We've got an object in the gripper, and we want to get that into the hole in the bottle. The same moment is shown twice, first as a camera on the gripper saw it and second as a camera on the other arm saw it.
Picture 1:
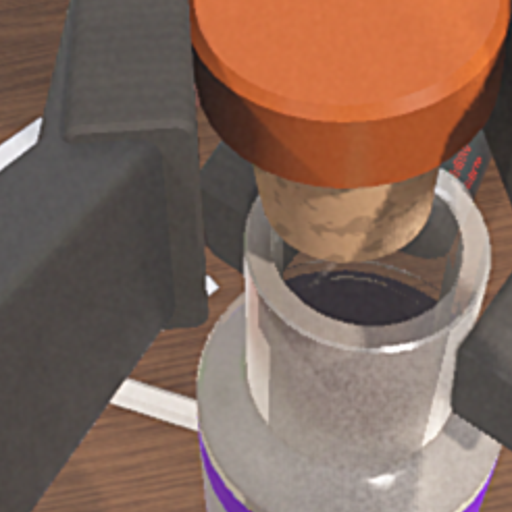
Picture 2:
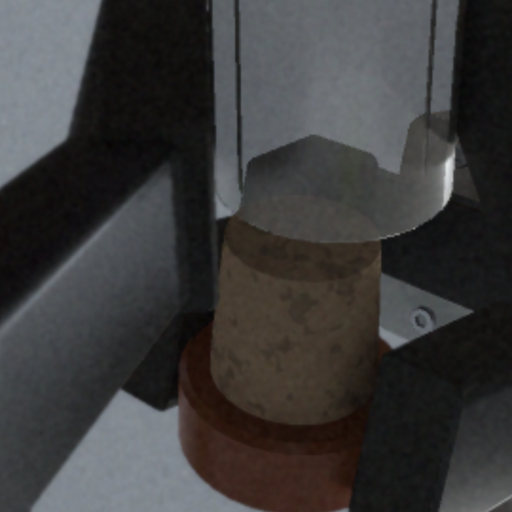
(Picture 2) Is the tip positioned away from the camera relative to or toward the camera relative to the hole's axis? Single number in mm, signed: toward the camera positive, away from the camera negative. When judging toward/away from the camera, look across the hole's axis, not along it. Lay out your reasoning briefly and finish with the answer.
Picture 2: tip at [302, 236], hole at [330, 180]
Picture 1: tip at [345, 190], hole at [366, 241]
Let g be the gap along the axis, d the offset away from picture 2's camera, and s the offset to the right in picture 2
s ≈ -3.2 mm
In picture 2 it looks 6.7 mm out along the axis: 0.87 g - 0.5 d - 0.01 s = 6.7
In picture 1 it looks 5.3 mm out along the axis: 0.53 g - 0.79 d - 0.31 s = 5.3
Solving: g = 7.4 mm, d = -0.5 mm
=> 0.5
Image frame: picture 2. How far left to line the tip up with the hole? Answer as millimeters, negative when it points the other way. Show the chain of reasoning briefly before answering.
Tip at [302, 236], hole at [330, 180]
Gap along the axis ≈ 7.5 mm
Pushed straight in, it lands at [303, 181]
Its miss has a component of 27.6 px left
Scale that way ≈ 8.67 px/mm
Offset = 27.6 / 8.67 = 3.2 mm
=> -3.2
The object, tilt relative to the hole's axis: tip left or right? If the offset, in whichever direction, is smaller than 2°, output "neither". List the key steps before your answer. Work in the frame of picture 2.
Tip at [302, 236]
30 mm back along its center line: [288, 427]
If it were straight, that would be at [300, 430]
The difference has a component of 12.3 px left
At about 7.68 px/mm, that's 12.3 / 7.68 = 1.6 mm
Its rear end leans asin(1.6 / 30) = 3° that way, so its tip points right
=> Right
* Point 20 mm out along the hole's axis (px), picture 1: [378, 135]
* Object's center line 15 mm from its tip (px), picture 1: [345, 103]
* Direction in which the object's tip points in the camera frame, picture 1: [0.13, 0.63, 0.77]
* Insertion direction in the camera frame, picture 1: [0.08, 0.61, 0.79]
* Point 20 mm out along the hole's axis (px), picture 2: [327, 320]
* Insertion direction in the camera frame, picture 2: [-0.04, -0.90, -0.44]
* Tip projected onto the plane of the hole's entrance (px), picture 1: [342, 226]
